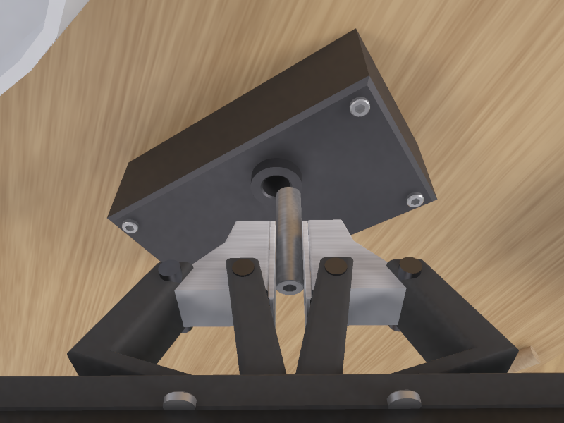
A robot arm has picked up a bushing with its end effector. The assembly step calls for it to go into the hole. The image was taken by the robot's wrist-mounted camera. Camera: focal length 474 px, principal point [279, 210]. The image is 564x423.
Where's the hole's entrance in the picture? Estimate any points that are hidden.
[276, 187]
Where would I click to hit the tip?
[288, 195]
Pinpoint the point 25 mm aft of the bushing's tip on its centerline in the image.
[289, 276]
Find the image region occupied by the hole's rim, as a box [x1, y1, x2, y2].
[262, 176, 290, 197]
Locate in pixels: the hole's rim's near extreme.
[276, 176]
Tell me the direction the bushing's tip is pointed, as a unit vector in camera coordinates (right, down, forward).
[0.00, -0.76, 0.65]
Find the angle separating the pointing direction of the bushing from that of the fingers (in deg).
9°
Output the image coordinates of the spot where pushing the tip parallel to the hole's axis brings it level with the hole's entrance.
[288, 175]
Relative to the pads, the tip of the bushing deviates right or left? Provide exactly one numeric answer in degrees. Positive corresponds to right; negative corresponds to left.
0
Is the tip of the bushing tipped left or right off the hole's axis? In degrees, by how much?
0°
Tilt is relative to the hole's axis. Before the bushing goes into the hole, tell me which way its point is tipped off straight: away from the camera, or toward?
Toward
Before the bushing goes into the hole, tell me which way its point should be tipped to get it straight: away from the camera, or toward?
Away
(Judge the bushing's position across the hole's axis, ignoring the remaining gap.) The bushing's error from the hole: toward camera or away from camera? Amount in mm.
Toward camera, 4.4 mm.
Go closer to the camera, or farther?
Farther.
